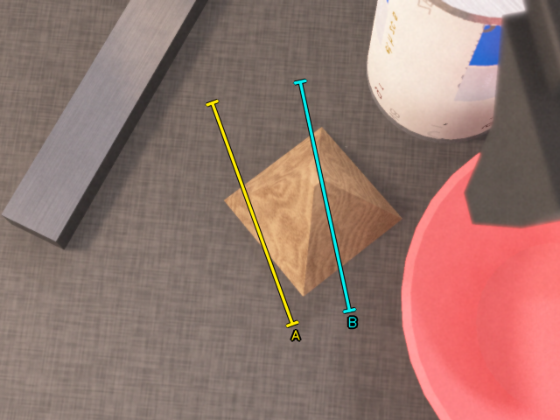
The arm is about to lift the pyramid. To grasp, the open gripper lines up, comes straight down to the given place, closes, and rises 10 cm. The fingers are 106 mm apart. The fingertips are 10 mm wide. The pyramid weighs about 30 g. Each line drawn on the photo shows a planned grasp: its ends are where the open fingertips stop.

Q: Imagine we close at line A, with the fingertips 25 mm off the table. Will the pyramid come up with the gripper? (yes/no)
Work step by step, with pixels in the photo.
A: Open fingertips: (212, 103) and (292, 324)
Way in: clear.
Between the pads: nothing. They close 8 mm to the side of it.
Answer: no
